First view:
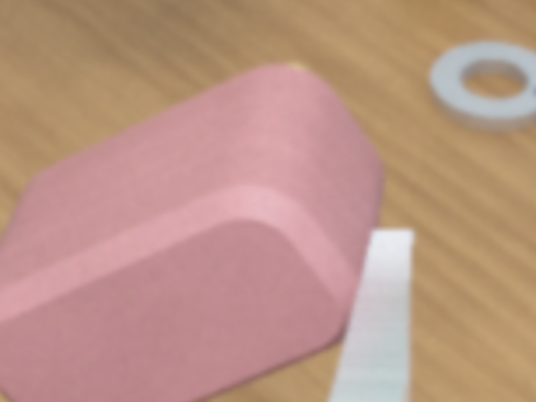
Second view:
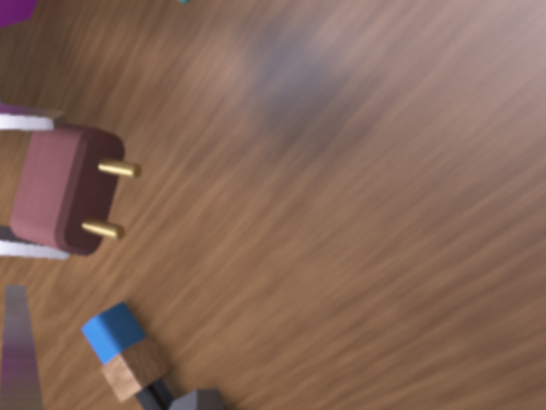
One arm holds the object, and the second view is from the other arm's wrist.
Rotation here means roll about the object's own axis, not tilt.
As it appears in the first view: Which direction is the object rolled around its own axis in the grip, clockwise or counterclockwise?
counterclockwise
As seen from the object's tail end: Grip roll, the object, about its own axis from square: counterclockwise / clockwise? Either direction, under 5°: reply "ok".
counterclockwise
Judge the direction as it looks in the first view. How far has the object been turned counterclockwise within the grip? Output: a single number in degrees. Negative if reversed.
+29
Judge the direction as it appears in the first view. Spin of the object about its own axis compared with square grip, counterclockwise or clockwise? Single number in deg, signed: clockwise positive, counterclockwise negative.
-29
